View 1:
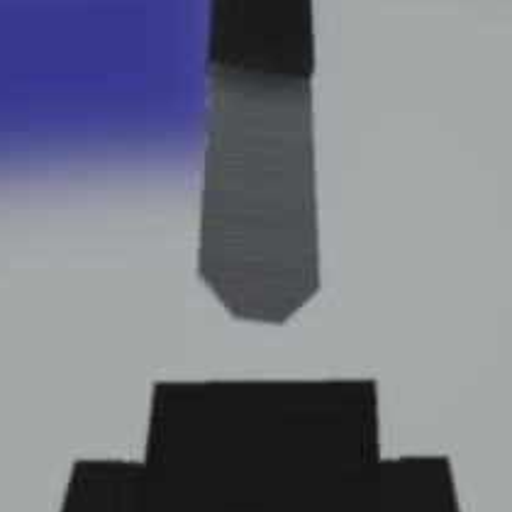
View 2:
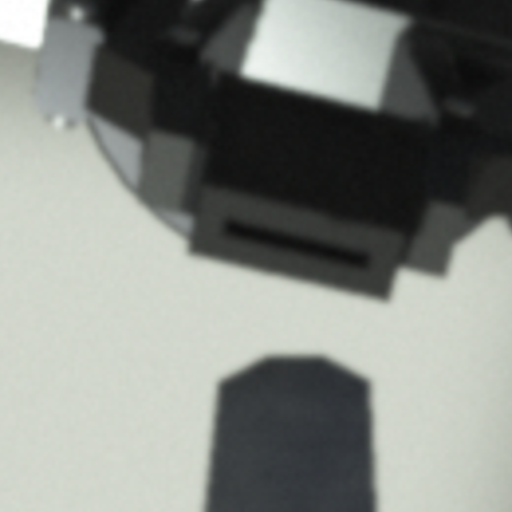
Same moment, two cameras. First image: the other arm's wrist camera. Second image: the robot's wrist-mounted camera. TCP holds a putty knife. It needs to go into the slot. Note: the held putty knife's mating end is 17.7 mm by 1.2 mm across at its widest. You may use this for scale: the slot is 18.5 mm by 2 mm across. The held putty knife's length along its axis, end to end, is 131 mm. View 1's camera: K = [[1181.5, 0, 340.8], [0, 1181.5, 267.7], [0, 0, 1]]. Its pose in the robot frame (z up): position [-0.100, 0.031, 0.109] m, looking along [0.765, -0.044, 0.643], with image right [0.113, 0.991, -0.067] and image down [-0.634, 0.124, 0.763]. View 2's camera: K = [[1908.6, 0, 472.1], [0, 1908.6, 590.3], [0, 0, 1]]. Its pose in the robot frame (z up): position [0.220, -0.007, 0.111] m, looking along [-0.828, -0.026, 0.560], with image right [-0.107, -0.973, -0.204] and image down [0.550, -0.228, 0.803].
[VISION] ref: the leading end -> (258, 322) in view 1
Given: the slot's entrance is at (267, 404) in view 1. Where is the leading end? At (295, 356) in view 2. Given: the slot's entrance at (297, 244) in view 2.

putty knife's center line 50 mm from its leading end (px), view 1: (260, 105)
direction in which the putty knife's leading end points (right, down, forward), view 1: [0.04, 0.70, -0.72]
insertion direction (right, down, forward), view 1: [0.02, 0.70, -0.72]
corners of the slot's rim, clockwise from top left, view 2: (226, 219), (370, 254), (366, 269), (223, 234)
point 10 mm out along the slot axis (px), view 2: (293, 274)
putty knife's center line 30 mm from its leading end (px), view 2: (292, 475)
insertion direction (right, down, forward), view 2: [-0.04, -0.52, 0.86]
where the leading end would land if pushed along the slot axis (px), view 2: (301, 293)
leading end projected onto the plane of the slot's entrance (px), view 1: (253, 436)
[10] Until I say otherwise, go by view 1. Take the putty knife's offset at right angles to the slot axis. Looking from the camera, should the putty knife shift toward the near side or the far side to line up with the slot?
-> Near side
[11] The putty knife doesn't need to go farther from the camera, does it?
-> No, it doesn't.
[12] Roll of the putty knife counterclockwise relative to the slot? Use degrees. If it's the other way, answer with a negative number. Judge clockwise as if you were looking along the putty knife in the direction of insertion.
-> 14.0
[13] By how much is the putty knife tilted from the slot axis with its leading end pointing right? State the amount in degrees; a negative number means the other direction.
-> 1.6
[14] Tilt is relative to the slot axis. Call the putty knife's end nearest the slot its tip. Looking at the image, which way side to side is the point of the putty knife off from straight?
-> Right
